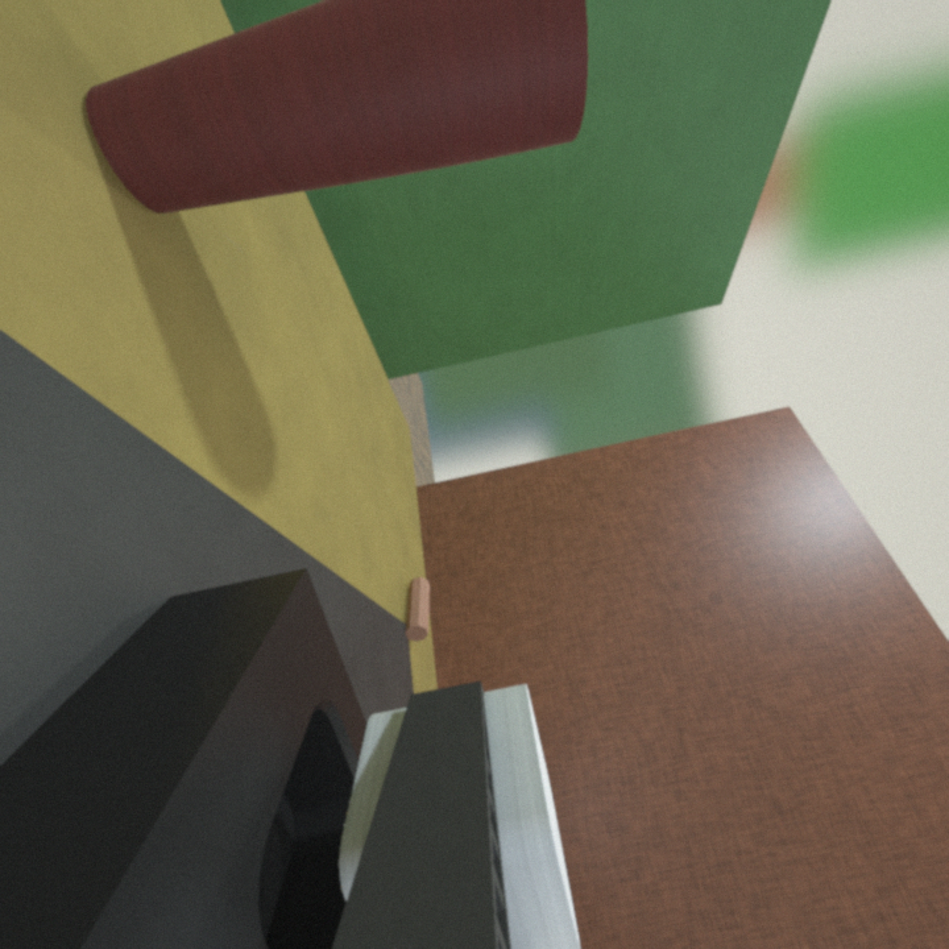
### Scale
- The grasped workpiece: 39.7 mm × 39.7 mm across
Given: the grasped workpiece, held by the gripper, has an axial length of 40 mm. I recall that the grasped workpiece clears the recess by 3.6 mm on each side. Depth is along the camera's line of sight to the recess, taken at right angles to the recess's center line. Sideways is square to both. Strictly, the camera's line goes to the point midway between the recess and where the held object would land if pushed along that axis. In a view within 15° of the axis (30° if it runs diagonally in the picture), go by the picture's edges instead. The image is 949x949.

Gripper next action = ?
It's lined up and straight, so guide it straight in.
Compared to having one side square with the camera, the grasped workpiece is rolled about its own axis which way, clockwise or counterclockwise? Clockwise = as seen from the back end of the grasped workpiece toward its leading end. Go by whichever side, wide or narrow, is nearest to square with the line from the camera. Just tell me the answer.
Clockwise
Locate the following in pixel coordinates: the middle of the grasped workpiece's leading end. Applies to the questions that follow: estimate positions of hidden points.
x=381, y=833
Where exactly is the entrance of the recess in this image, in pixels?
x=329, y=843
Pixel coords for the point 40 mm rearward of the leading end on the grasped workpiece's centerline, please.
x=549, y=802
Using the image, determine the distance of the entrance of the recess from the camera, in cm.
14.5 cm
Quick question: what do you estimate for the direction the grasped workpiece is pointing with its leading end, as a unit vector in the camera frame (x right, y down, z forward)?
[-0.98, 0.21, 0.05]
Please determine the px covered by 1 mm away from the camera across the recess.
1.8
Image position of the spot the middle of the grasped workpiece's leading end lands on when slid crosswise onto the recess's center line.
x=381, y=833
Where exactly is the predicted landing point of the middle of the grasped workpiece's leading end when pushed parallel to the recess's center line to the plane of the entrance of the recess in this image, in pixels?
x=329, y=842
